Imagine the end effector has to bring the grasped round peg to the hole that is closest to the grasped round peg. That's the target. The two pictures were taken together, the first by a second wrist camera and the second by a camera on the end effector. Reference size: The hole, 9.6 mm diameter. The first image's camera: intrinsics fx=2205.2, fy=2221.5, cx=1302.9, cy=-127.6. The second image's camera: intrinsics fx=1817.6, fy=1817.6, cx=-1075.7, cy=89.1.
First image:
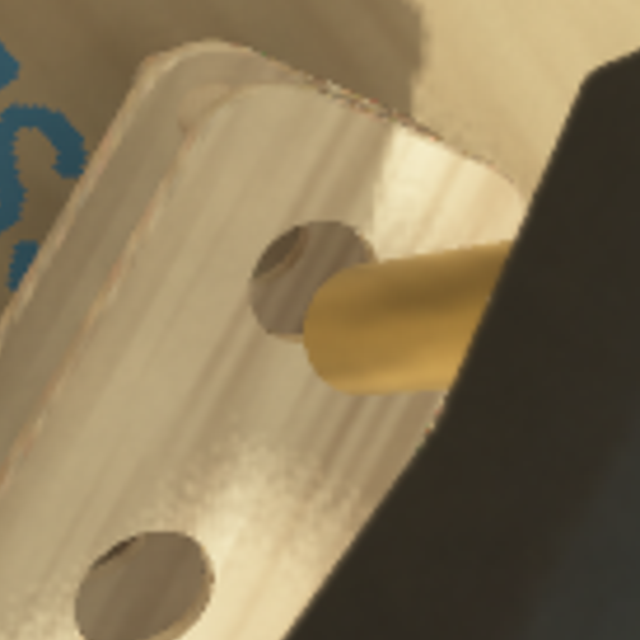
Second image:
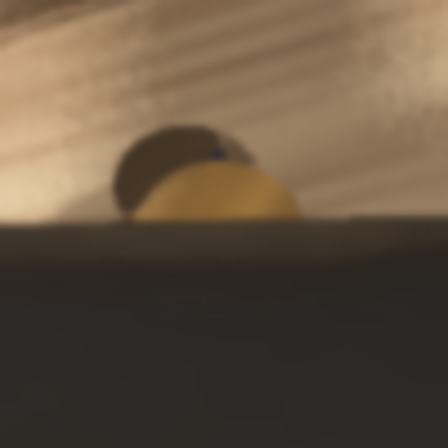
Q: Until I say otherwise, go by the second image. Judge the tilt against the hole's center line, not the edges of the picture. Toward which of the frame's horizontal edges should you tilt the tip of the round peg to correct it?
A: Toward the bottom edge

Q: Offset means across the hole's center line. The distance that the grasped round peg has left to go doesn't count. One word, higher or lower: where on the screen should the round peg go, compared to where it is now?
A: higher

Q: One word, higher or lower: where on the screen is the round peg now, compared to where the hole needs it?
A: lower

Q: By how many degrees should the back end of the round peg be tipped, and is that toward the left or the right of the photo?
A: 17°, toward the right.

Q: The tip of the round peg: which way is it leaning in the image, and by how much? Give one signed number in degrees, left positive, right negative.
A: -17°

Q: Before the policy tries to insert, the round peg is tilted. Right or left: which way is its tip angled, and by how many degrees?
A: Right, 17 degrees
